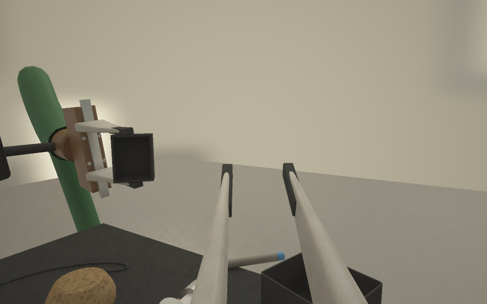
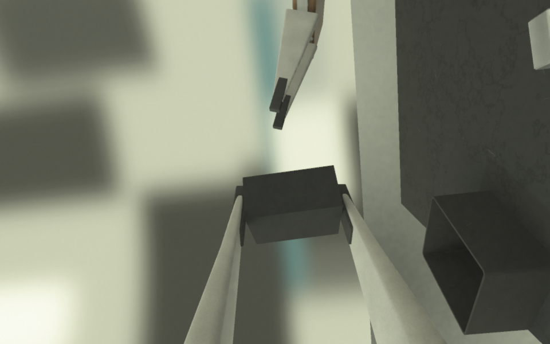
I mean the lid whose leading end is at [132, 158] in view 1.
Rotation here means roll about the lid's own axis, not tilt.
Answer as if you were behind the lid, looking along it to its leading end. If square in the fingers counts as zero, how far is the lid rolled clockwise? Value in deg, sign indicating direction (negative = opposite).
-6
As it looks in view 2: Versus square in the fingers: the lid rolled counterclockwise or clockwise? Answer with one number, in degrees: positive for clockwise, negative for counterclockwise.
-6
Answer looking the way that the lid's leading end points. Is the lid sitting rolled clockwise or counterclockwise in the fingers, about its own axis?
Counterclockwise
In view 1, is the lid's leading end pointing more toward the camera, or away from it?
Toward
